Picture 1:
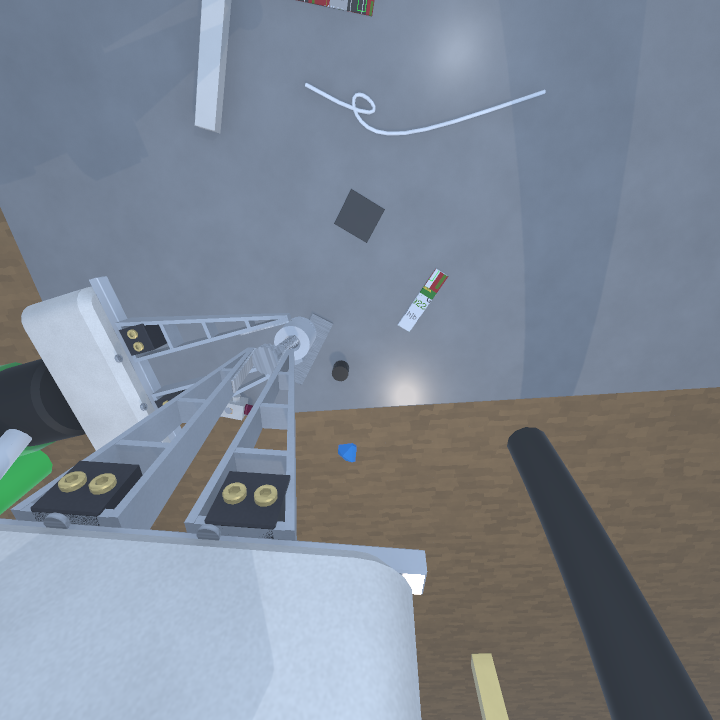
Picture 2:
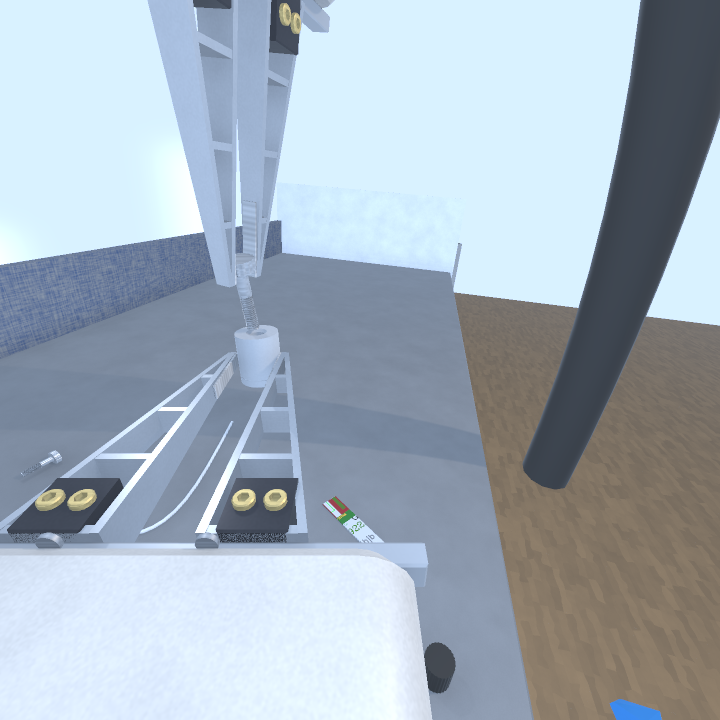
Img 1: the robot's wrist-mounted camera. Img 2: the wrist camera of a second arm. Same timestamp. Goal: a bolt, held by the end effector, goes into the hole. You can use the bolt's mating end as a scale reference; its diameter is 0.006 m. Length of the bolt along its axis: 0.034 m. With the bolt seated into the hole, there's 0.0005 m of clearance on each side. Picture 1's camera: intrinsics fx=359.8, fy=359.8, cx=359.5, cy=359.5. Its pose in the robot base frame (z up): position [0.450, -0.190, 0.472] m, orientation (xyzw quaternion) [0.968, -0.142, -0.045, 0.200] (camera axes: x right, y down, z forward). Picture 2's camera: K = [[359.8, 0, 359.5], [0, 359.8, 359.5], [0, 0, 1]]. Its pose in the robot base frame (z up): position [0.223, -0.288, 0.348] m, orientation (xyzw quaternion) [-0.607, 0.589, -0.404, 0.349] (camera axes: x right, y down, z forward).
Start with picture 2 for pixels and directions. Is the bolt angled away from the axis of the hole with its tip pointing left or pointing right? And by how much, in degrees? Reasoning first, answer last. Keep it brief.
Tip at (253, 327)
30 mm back along its center line: (239, 268)
If it were straight, that would be at (245, 264)
The difference has a component of 5.9 px left
At about 2.35 px/mm, that's 5.9 / 2.35 = 2.5 mm
Its back end leans asin(2.5 / 30) = 5° that way, so its tip points right
Answer: 5° right

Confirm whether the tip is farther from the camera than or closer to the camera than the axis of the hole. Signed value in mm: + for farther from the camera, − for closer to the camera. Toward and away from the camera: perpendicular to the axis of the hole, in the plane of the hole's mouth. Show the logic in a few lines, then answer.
Picture 2: tip at (253, 327), hole at (256, 332)
Picture 1: tip at (294, 339), hole at (291, 343)
Let g be the gap along the axis, d the offset away from picture 2's camera, and s the offset to the right in picture 2
s ≈ -1.2 mm
In picture 2 it looks 2.3 mm out along the axis: 0.94 g + 0.33 d = 2.3
In picture 1 it looks -2.4 mm out along the axis: 0.35 g - 0.89 d + 0.29 s = -2.4
Solving: g = 1.4 mm, d = 2.9 mm
Answer: 2.9

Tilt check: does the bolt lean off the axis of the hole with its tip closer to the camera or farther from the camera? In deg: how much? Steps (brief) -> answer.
If it were straight, the bolt would be seen about 71° from end-on
It's seen about 61° from end-on
Its back end leans 71 - 61 = 10° closer to the camera, so its tip points farther from the camera
Answer: 10° farther

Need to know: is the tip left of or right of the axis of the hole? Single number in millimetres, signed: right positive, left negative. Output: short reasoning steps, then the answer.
Tip at (253, 327), hole at (256, 332)
Gap along the axis ≈ 1.4 mm
Pushed straight in, it lands at (253, 330)
Its miss has a component of 2.5 px left
Scale that way ≈ 2.14 px/mm
Offset = 2.5 / 2.14 = 1.2 mm
Answer: -1.2
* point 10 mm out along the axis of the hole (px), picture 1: (287, 348)
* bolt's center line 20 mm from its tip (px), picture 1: (278, 351)
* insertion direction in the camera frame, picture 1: [0.04, -0.32, 0.95]
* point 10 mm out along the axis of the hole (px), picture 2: (253, 311)
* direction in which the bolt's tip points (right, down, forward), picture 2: [0.03, 0.80, 0.59]
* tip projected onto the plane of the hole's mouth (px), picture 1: (294, 339)

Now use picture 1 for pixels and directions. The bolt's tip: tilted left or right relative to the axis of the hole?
right

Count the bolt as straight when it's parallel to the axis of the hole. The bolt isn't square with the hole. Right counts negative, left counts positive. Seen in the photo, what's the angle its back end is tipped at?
12°
